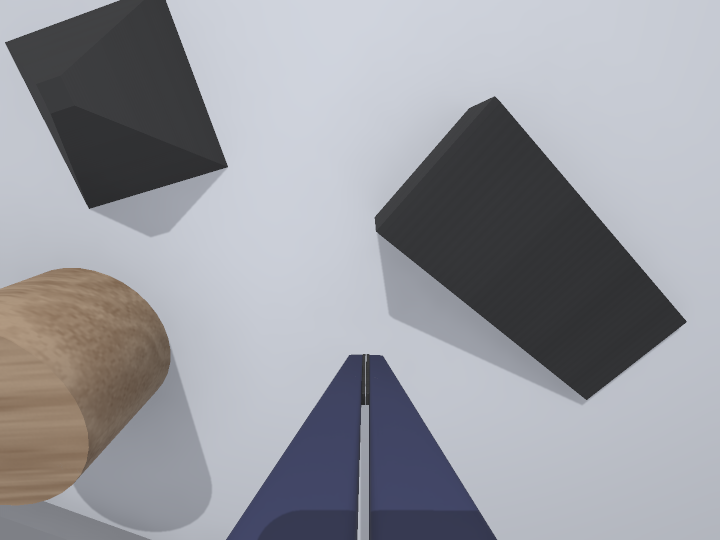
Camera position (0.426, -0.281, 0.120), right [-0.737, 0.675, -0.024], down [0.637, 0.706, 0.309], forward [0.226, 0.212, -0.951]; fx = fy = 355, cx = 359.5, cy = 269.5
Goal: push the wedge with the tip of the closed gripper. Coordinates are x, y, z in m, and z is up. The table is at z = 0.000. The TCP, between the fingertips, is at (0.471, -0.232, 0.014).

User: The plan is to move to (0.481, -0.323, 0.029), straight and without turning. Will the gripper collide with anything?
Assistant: No.

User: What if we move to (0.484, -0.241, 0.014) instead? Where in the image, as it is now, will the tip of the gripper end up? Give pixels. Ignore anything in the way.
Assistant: (320, 362)

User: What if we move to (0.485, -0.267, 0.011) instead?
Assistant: (265, 310)

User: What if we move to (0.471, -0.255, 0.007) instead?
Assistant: (321, 304)

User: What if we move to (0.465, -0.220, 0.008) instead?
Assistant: (402, 361)
